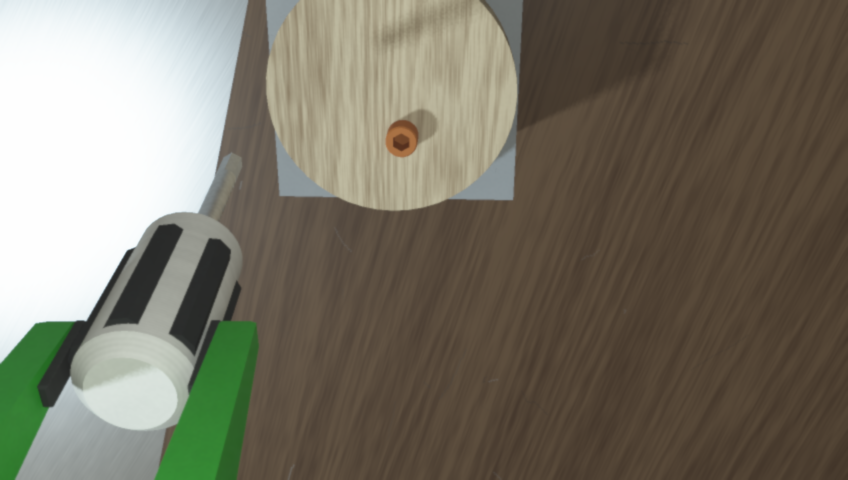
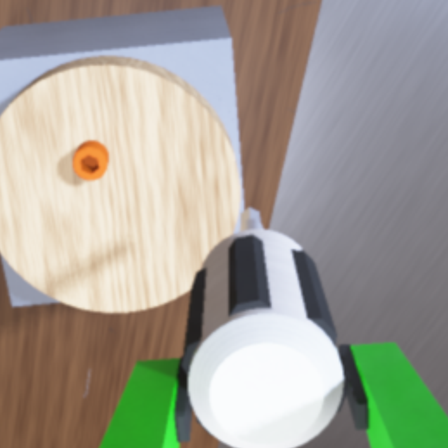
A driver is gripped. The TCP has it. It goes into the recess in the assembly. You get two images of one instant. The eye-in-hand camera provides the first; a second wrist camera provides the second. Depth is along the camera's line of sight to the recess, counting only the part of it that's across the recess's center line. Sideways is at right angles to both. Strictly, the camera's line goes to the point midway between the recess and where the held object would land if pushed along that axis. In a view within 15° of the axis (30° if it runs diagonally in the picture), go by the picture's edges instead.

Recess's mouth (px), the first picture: (401, 142)
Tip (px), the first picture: (233, 161)
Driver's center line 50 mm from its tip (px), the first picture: (186, 266)
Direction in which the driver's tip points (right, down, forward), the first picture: [0.00, -0.51, 0.86]
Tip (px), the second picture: (250, 217)
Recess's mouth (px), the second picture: (89, 164)
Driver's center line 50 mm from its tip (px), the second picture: (257, 292)
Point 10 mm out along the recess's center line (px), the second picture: (86, 176)
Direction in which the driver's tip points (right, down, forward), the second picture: [0.02, -0.36, 0.93]
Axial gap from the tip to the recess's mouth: 35.1 mm
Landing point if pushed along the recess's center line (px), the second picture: (240, 170)
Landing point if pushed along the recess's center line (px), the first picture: (262, 121)

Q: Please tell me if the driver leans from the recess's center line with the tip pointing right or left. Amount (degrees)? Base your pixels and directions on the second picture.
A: Right, 3°

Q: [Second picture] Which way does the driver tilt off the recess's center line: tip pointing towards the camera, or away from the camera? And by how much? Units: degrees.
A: Away, 5°
